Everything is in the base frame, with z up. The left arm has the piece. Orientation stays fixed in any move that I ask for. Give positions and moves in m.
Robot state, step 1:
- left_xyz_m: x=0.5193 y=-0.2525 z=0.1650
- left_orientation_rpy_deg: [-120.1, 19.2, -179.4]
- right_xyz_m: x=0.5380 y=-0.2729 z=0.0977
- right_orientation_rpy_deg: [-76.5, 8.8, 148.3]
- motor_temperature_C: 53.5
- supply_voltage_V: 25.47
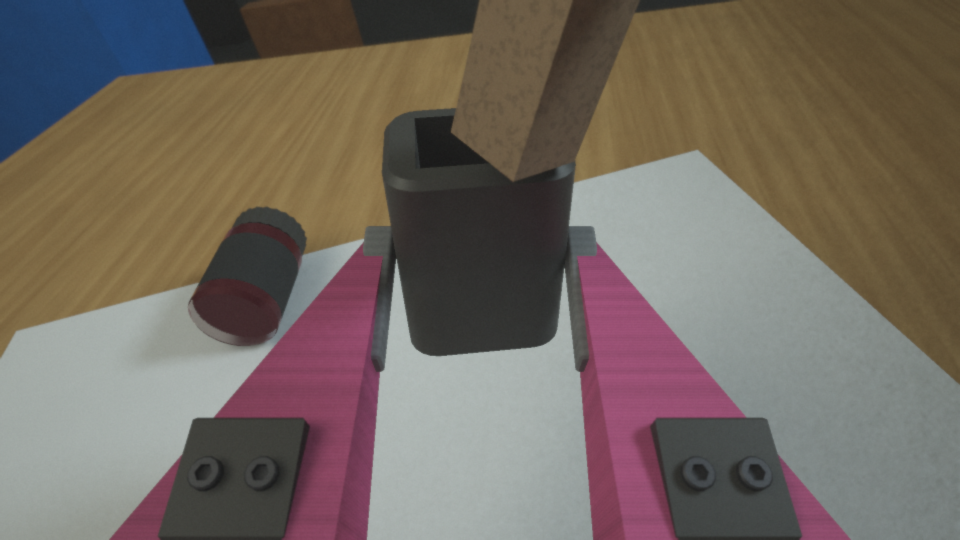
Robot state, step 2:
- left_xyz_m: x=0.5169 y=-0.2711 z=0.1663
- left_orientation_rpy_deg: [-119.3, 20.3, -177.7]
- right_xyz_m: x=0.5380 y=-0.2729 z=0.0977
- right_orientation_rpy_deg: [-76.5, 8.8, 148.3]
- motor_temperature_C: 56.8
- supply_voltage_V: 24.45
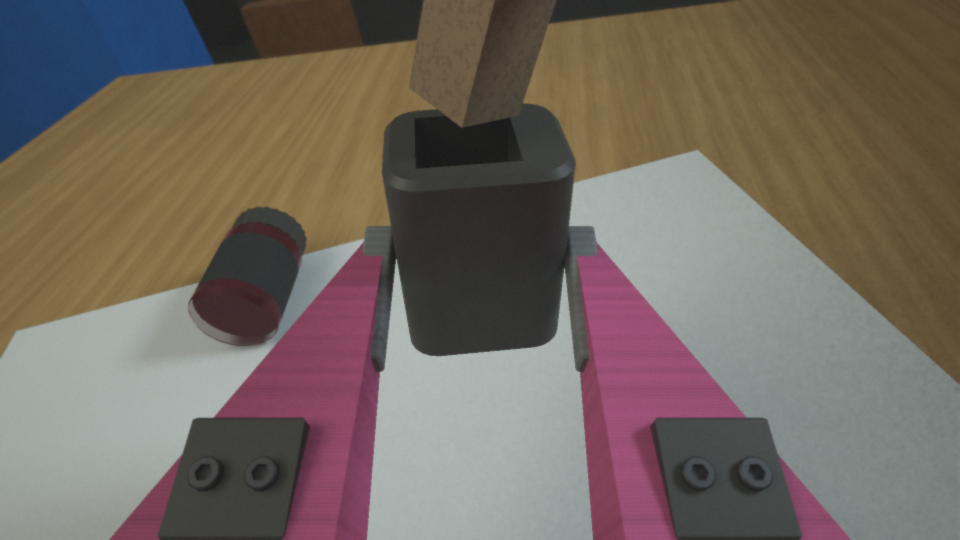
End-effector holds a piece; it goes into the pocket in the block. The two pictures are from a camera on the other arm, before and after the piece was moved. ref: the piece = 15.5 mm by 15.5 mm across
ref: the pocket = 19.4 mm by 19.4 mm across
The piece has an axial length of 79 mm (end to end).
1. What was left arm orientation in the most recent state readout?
[-119.3, 20.3, -177.7]

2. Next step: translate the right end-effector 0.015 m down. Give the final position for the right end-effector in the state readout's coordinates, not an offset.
x=0.5380 y=-0.2729 z=0.0827

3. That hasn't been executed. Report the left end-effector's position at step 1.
x=0.5193 y=-0.2525 z=0.1650
